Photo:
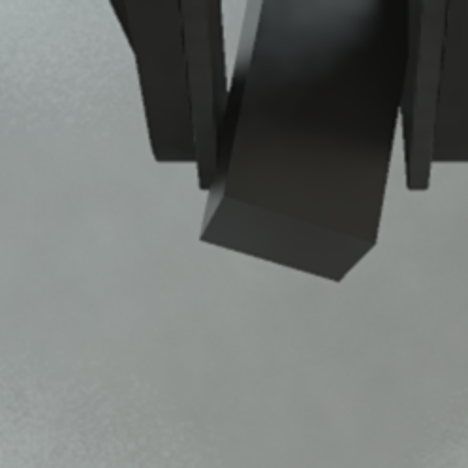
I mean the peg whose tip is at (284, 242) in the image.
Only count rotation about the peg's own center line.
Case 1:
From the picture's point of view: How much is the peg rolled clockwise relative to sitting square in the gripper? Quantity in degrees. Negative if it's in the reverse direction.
18.3
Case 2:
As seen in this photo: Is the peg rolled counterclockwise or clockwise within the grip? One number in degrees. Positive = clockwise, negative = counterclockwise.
18.3
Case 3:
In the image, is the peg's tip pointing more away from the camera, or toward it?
toward
